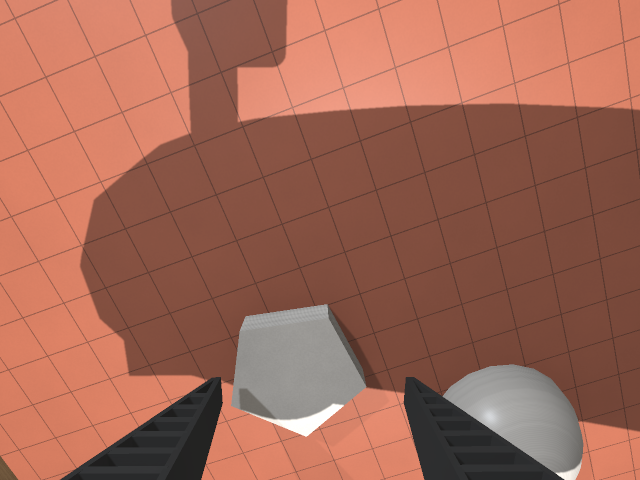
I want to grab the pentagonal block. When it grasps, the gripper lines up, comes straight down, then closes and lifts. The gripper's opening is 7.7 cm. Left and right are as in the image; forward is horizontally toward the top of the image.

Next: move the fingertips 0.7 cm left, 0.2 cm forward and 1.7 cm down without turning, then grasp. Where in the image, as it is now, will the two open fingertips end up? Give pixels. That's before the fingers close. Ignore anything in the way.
[215, 361] and [380, 361]

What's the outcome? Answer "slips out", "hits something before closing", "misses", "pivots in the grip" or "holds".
holds
